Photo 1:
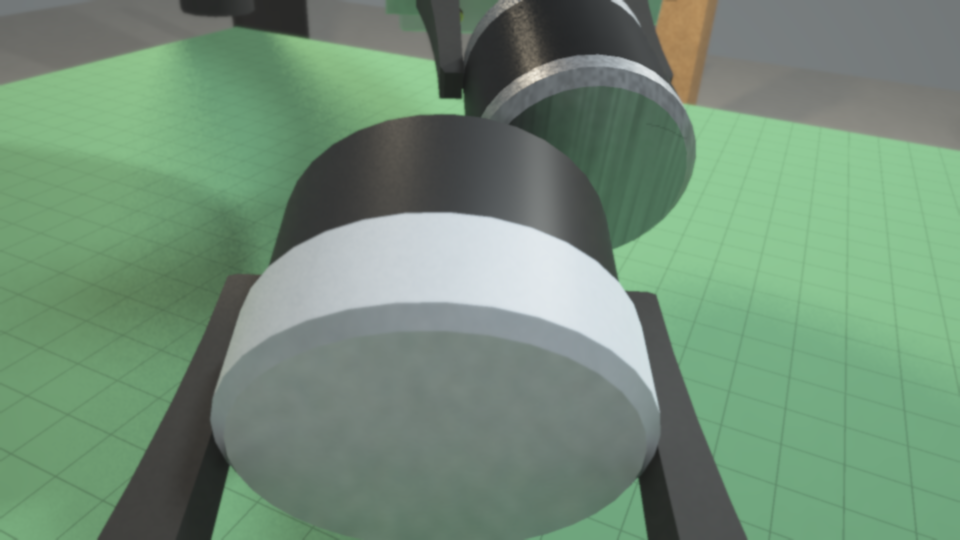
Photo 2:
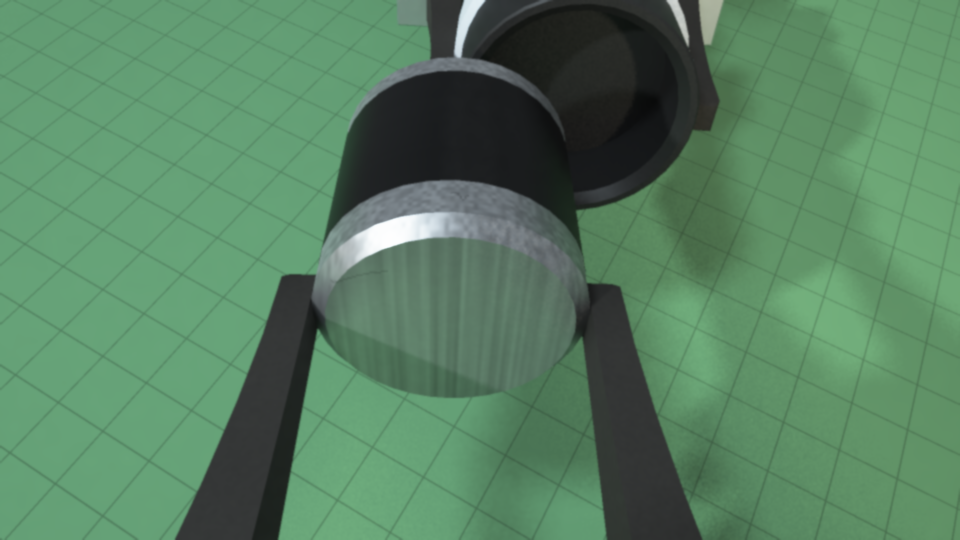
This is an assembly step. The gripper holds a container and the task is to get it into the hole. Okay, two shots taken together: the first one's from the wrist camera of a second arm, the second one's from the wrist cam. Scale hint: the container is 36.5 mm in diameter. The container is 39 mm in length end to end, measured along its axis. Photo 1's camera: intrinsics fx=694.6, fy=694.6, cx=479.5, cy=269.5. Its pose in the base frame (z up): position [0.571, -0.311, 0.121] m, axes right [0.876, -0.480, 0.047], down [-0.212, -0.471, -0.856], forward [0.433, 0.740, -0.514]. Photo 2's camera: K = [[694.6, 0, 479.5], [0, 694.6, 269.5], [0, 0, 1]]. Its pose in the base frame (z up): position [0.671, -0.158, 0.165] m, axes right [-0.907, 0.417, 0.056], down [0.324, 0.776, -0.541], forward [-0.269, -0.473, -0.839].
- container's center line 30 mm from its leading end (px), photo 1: [558, 88]
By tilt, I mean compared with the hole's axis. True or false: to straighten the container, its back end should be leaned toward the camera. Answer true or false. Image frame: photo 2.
true
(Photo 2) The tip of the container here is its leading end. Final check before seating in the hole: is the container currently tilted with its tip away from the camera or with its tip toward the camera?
It is tilted with its tip 4° toward the camera.
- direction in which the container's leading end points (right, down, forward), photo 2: [0.00, -0.72, 0.70]
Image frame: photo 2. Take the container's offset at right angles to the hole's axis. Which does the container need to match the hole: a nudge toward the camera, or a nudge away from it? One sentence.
It needs a nudge away from the camera.
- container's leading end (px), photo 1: [584, 179]
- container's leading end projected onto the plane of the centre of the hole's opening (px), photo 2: [462, 102]
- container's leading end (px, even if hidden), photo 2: [456, 150]
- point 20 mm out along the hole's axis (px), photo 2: [582, 176]
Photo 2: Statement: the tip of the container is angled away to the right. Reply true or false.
false
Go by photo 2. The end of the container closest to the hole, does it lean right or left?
It leans left.
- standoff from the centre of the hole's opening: 16 mm
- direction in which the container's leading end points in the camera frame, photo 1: [0.05, 0.67, -0.74]
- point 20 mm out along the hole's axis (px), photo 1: [450, 164]
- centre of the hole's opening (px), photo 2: [575, 115]
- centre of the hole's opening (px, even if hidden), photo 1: [446, 249]
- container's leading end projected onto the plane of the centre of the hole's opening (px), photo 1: [596, 250]
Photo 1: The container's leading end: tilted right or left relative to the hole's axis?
right
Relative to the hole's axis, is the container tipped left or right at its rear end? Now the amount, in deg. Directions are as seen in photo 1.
left, 3°
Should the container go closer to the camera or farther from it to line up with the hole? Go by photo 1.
Closer
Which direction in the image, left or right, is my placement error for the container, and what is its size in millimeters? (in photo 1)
Right, 21 mm
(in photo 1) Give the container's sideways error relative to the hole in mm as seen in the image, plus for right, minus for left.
+21 mm
